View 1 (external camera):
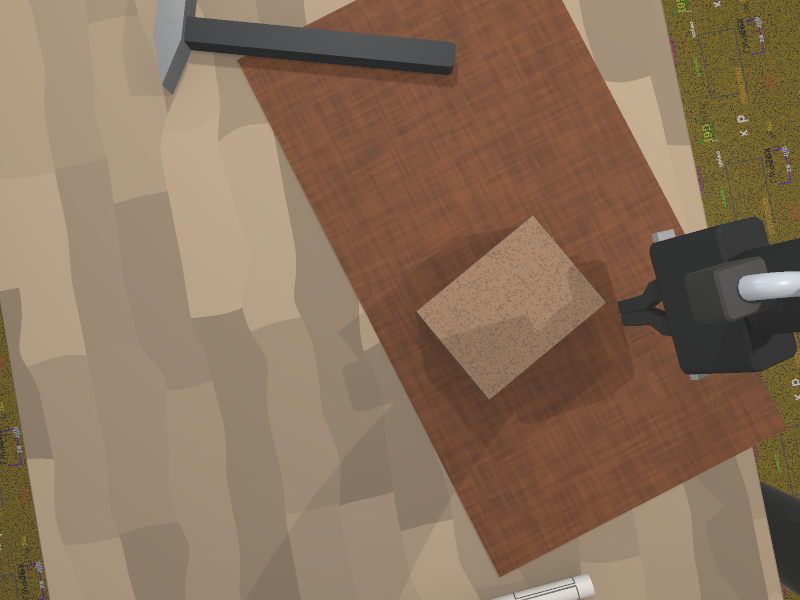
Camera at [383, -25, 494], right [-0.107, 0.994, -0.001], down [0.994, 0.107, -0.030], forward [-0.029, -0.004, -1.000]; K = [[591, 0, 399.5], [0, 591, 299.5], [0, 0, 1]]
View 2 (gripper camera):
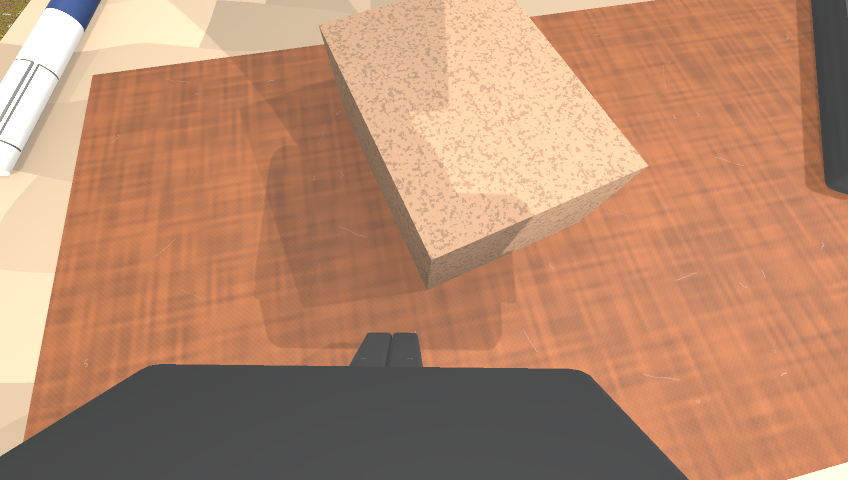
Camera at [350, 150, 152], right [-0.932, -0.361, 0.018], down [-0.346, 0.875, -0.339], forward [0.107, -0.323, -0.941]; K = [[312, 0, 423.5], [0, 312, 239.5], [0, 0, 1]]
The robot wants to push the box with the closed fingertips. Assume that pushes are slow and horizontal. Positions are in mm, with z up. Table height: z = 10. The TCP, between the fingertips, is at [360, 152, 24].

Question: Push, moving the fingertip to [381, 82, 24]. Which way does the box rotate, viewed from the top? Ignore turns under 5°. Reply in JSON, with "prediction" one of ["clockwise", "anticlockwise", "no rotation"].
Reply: {"prediction": "no rotation"}

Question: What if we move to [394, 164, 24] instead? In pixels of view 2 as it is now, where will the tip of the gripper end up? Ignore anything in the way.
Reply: [298, 346]
